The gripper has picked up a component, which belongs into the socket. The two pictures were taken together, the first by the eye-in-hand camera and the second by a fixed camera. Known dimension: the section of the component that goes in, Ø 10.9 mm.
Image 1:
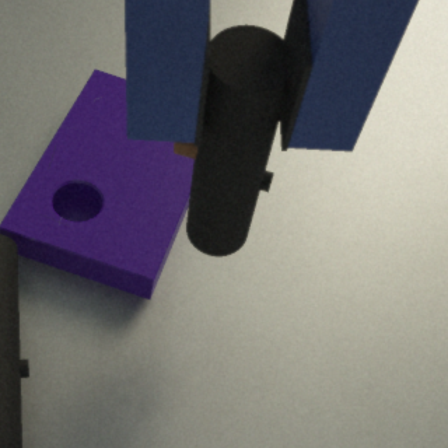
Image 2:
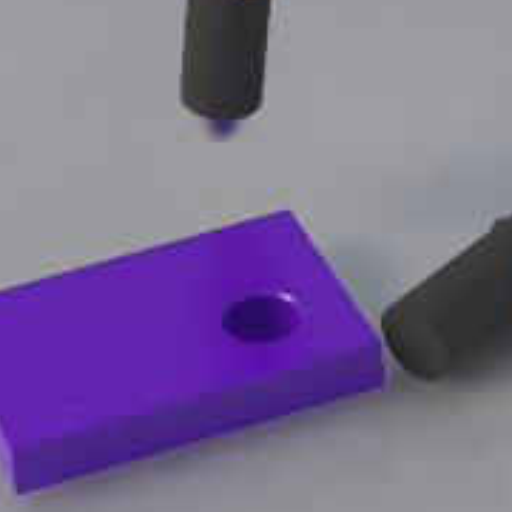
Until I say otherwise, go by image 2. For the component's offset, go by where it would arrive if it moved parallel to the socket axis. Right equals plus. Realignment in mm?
4 mm
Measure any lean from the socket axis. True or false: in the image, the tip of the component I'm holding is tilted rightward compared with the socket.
False
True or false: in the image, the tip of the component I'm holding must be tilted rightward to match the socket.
True
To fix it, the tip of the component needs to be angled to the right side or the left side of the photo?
It needs to be angled to the right side.
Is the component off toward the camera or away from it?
away
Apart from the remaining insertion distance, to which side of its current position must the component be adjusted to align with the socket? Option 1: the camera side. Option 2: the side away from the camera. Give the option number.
1
